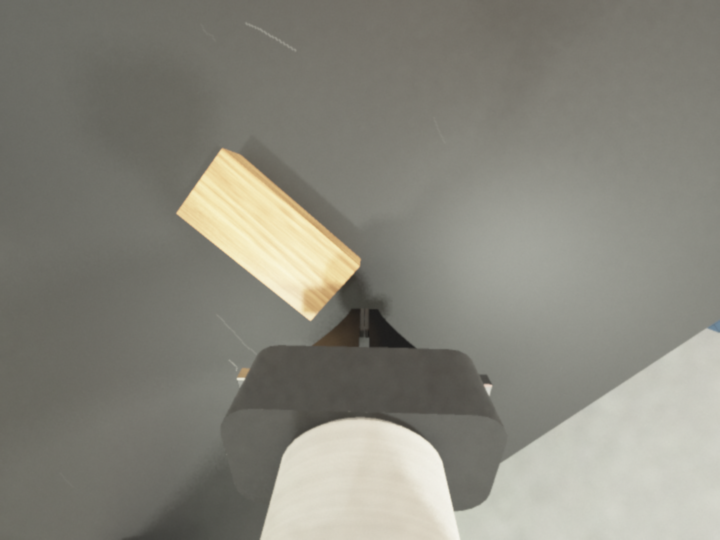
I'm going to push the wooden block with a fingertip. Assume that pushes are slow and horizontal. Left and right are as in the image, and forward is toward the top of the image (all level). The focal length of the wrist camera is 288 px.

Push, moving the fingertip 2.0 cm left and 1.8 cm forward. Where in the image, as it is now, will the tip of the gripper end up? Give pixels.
[327, 280]

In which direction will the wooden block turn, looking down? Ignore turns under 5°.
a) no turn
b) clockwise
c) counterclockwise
a
